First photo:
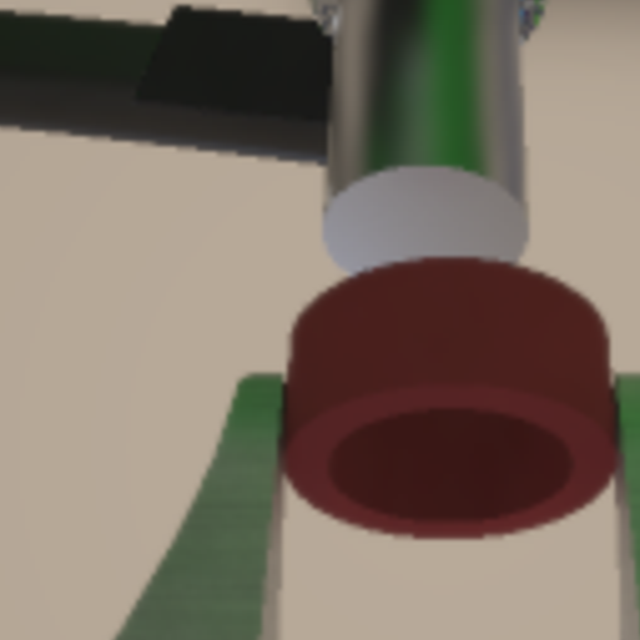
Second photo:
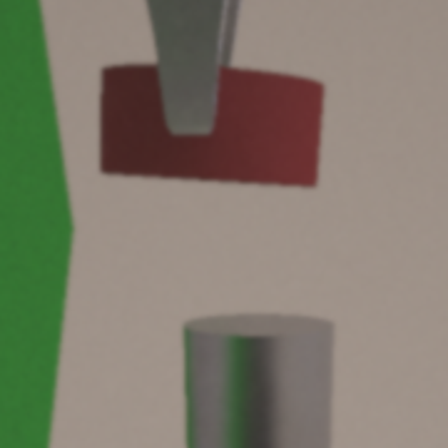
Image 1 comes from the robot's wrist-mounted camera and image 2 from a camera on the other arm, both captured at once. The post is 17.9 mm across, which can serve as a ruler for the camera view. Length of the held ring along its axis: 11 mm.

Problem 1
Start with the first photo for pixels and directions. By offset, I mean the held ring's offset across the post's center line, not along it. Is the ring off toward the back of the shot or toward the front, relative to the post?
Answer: Toward the front
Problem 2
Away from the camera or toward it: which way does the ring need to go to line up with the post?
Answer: away
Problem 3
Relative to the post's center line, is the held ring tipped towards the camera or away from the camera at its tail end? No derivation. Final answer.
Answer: Away
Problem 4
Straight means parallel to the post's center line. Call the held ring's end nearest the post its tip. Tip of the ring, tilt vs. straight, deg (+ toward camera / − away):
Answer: 3°
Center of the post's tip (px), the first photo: (425, 234)
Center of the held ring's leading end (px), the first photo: (449, 346)
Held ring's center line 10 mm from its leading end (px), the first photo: (450, 460)
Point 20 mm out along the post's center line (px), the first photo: (424, 430)
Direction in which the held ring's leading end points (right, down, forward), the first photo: [-0.01, -0.88, 0.47]
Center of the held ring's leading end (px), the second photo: (209, 181)
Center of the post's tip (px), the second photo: (258, 323)
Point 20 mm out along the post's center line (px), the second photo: (258, 142)
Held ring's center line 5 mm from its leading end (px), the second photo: (211, 134)
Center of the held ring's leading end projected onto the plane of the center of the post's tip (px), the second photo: (211, 321)
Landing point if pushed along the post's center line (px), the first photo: (448, 191)
